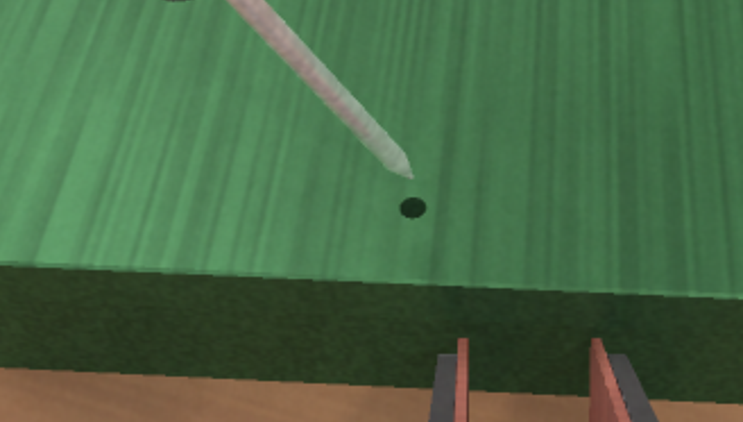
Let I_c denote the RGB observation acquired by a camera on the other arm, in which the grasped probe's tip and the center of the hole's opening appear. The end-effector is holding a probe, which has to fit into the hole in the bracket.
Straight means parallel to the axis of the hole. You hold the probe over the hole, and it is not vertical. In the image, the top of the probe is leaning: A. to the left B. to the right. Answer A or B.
A
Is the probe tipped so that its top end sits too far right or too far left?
left
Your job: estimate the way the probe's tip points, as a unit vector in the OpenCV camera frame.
[0.42, 0.46, 0.79]
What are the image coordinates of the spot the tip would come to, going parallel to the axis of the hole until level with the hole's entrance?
(415, 214)
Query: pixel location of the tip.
(412, 178)
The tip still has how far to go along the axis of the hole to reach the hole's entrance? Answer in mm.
7 mm
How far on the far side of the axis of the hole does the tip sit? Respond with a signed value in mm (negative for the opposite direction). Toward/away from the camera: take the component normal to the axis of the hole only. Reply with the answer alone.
-1
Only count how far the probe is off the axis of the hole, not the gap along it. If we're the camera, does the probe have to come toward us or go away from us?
away from us
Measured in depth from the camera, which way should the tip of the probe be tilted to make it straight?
Toward the camera
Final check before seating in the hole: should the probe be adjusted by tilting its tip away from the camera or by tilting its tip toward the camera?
It should be adjusted by tilting its tip 6° toward the camera.
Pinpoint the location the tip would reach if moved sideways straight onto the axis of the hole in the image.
(410, 171)
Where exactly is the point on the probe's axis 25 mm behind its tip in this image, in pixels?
(295, 53)
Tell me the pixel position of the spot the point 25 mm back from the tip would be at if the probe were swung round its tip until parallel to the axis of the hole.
(398, 12)
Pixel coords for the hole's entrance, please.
(413, 207)
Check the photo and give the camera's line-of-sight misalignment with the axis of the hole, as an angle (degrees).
39°
